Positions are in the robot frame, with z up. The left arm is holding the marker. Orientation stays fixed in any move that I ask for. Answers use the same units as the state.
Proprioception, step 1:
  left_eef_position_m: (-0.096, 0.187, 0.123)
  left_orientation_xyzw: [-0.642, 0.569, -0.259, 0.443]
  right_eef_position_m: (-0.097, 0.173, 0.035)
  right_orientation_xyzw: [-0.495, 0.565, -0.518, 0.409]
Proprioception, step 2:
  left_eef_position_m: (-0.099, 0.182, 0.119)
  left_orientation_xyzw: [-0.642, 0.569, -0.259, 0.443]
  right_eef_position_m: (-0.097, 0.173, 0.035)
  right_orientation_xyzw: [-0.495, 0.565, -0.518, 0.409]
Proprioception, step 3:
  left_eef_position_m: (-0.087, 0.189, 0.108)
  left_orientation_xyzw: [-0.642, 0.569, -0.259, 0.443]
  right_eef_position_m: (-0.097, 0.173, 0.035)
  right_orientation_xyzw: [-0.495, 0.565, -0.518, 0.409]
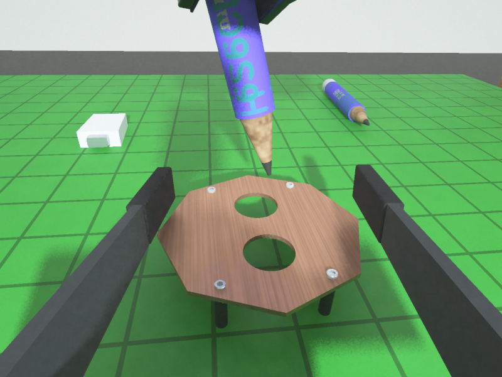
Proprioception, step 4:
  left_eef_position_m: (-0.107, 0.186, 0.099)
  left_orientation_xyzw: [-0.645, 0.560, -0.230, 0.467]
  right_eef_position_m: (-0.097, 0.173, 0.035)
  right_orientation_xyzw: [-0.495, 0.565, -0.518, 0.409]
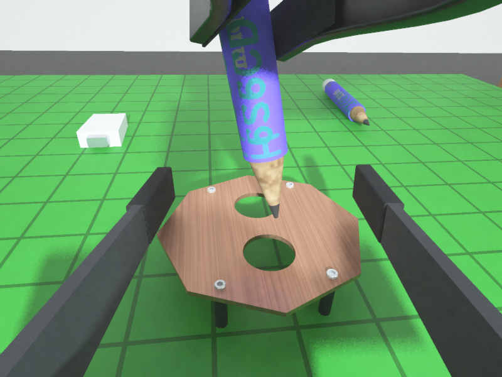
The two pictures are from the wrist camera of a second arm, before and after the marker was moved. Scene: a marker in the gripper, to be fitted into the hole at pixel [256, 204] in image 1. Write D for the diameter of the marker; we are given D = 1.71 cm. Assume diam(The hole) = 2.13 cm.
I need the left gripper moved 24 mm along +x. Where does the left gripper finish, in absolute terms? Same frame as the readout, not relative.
(-0.083, 0.186, 0.099)

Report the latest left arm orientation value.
[-0.645, 0.560, -0.230, 0.467]
